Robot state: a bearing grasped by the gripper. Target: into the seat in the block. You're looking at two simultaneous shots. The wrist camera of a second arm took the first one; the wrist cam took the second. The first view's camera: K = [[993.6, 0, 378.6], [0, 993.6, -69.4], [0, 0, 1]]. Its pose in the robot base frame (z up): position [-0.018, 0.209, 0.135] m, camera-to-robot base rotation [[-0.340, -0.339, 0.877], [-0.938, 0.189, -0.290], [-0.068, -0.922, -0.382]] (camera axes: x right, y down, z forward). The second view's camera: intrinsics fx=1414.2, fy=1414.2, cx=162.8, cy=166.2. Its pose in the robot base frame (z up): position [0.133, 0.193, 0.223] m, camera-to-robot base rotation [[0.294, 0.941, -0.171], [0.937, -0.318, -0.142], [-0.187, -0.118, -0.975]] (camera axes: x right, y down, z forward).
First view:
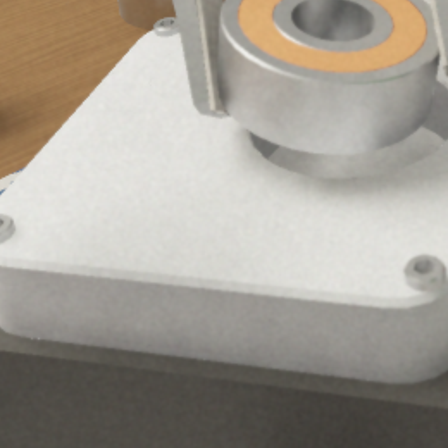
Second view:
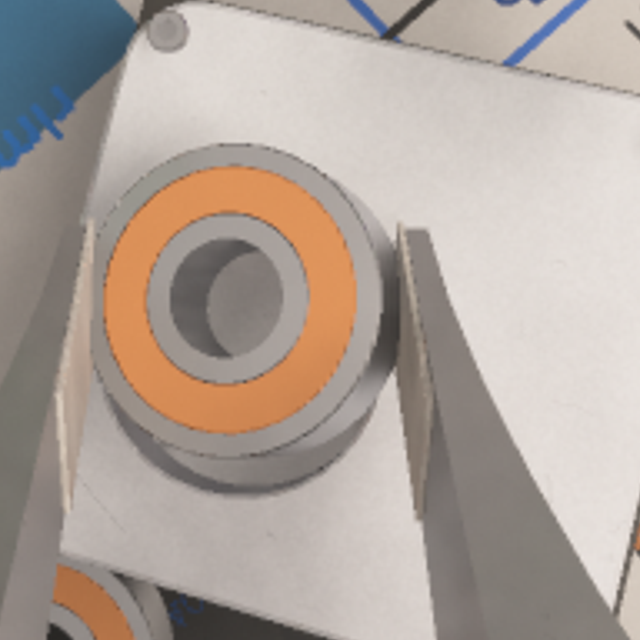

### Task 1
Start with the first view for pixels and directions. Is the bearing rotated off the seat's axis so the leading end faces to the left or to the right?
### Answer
Left

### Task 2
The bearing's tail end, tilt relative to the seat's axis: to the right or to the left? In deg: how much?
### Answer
Right, 11°

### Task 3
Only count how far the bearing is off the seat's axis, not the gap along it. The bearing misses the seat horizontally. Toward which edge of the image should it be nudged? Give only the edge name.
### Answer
right

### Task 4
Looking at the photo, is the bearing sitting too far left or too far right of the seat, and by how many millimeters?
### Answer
Too far left, 4.4 mm

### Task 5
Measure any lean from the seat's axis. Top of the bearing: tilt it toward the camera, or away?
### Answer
Away

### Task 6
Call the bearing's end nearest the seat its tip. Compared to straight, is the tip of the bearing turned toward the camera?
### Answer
No

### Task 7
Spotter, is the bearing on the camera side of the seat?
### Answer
Yes

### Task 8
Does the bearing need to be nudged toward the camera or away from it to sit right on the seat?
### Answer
Away from it
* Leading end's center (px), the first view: [325, 85]
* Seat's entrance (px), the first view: [353, 112]
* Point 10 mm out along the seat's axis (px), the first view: [348, 63]
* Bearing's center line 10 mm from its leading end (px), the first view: [331, 34]
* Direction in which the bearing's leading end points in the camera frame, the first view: [-0.12, 0.89, 0.43]
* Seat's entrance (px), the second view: [237, 351]
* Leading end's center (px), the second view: [260, 307]
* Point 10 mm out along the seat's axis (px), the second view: [226, 352]
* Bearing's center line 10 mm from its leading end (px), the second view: [233, 300]
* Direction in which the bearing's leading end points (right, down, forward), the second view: [0.37, 0.17, 0.91]
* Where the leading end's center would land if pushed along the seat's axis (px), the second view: [268, 308]
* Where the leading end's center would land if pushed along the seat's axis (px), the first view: [330, 132]

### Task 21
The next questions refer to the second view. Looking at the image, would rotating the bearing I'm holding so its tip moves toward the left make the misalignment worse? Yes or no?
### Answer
No
